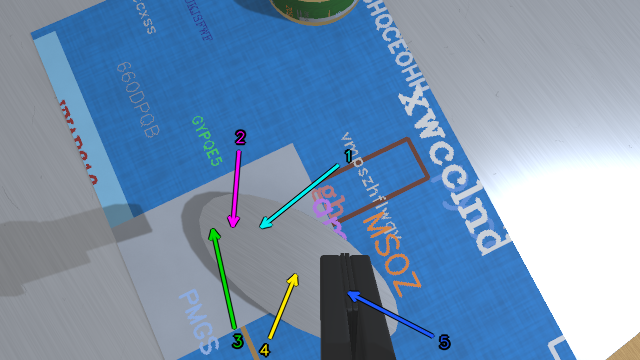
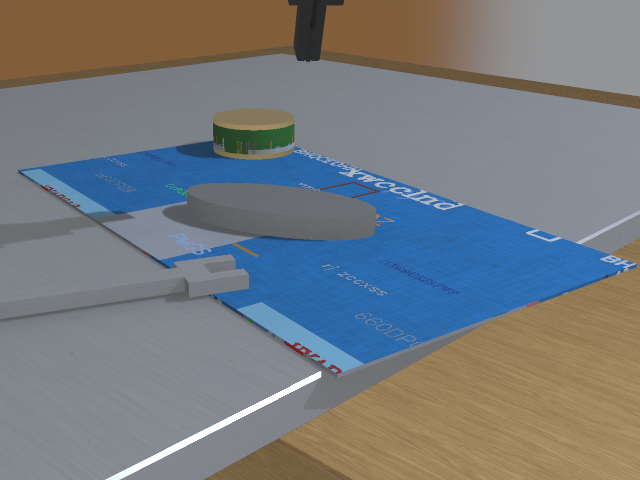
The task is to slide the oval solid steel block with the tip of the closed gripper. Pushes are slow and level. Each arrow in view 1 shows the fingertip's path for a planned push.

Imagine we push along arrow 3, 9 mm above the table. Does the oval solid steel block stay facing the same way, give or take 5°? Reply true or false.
false

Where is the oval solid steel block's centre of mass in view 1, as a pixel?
[298, 266]
